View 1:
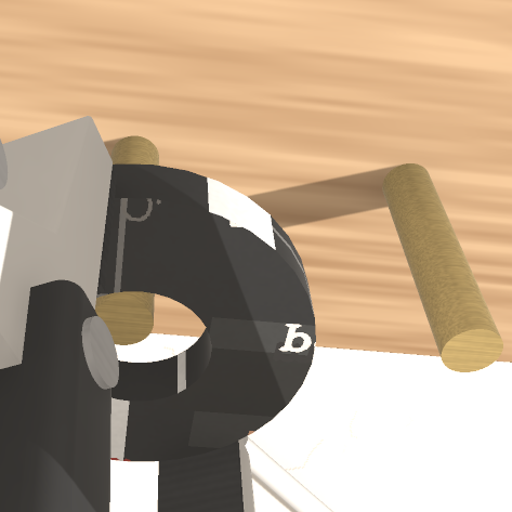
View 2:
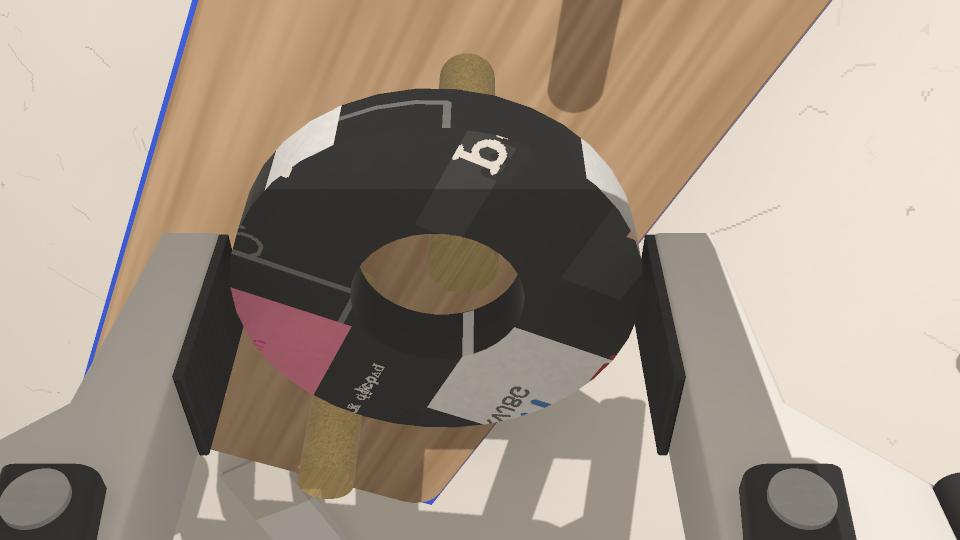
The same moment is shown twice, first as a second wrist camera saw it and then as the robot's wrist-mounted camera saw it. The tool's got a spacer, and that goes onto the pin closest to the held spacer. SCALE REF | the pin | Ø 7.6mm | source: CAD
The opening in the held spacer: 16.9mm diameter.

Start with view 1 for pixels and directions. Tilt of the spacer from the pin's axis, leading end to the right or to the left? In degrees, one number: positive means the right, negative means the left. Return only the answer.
0.0
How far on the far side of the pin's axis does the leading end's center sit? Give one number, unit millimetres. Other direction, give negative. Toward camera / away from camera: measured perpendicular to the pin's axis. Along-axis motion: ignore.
-3
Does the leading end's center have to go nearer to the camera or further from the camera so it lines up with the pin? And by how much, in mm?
3 mm further
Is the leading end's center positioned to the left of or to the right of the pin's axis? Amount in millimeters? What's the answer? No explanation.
2 mm right
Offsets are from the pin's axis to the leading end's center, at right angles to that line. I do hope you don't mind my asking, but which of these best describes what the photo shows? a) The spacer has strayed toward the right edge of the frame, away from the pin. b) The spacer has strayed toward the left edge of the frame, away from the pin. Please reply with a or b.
a
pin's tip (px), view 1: (122,322)
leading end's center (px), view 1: (137,311)
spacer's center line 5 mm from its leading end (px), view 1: (136,340)
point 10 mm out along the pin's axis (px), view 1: (117,382)
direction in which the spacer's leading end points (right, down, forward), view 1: [0.00, -0.67, 0.74]
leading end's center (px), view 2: (439,256)
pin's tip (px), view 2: (462,267)
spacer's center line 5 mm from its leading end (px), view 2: (438,289)
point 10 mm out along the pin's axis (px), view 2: (461,335)
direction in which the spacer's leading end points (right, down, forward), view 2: [0.00, -0.67, 0.74]
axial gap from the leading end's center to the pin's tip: 2 mm
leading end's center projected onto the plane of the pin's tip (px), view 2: (440,246)
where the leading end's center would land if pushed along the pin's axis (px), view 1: (138,302)
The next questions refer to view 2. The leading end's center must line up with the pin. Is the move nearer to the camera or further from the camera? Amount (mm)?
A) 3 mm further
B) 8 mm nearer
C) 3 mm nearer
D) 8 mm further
A
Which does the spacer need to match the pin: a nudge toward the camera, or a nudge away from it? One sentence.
It needs a nudge away from the camera.
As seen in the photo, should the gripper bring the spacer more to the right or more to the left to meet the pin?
It should bring it more to the right.
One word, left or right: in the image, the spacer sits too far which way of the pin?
left
